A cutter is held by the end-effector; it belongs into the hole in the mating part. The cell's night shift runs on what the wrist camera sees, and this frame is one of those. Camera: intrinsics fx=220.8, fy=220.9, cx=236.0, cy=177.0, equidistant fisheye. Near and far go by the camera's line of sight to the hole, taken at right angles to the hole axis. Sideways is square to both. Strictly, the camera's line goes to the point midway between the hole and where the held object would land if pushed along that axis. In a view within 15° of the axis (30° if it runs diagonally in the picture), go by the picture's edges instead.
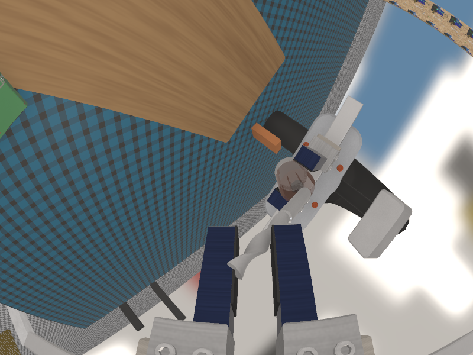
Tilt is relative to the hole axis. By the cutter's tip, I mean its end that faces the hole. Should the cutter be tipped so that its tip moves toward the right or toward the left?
Its tip should move toward the left.
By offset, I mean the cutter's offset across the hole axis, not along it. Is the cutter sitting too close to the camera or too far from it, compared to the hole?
Too far
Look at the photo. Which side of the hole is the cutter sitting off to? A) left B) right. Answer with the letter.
B
